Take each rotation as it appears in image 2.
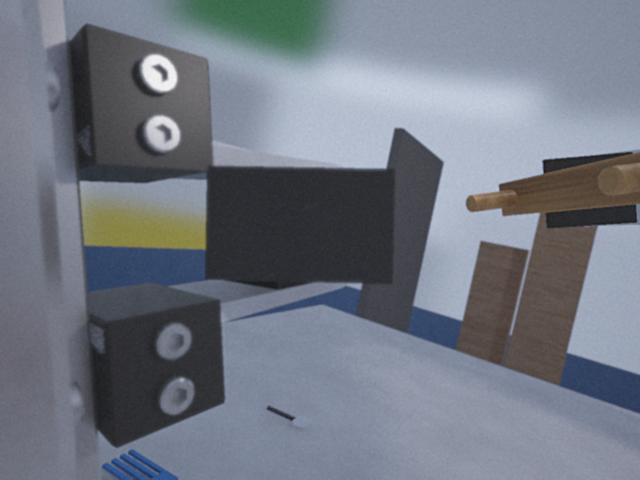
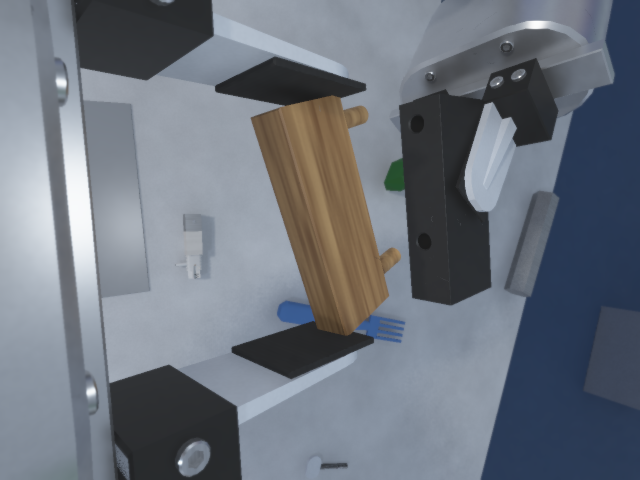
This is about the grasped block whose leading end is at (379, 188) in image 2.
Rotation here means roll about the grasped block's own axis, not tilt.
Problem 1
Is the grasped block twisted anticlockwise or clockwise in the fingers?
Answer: anticlockwise
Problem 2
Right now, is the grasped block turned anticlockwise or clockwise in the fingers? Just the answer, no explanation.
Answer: anticlockwise
